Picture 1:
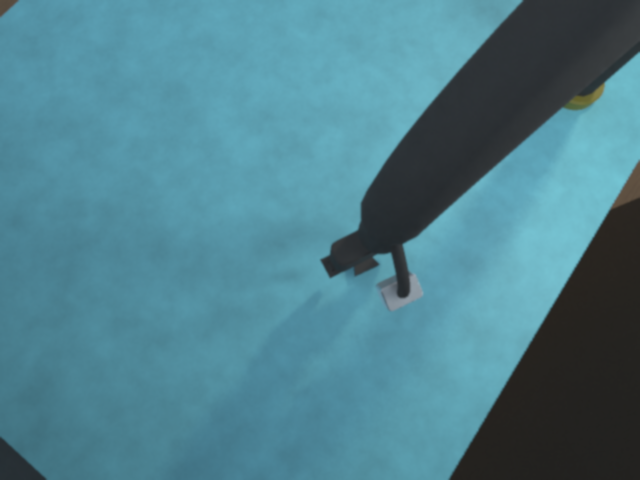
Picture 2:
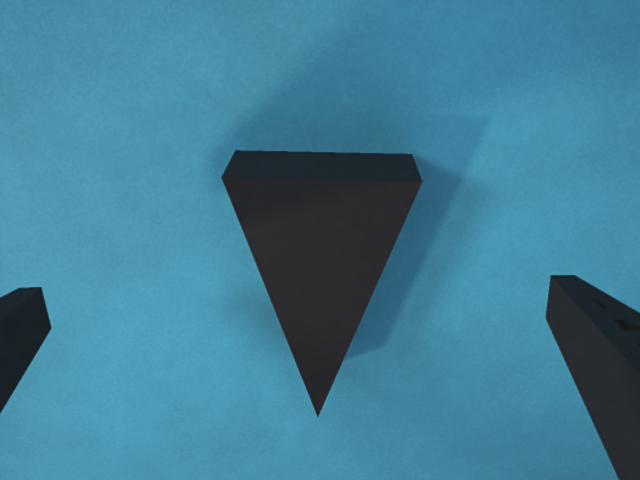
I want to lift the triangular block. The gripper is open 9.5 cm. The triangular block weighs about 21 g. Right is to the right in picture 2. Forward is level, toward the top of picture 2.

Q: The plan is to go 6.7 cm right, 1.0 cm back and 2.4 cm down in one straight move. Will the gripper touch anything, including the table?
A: Yes.
